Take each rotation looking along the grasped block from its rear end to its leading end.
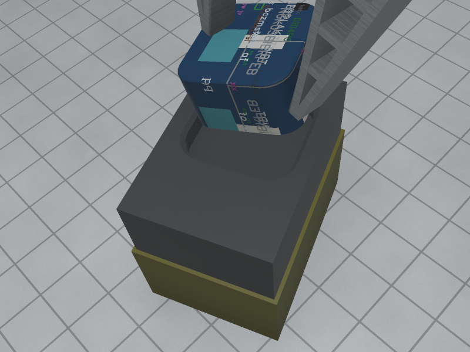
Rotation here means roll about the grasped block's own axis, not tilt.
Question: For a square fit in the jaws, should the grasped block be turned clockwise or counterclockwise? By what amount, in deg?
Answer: 30° clockwise
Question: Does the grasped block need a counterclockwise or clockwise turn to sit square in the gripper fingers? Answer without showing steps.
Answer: Clockwise
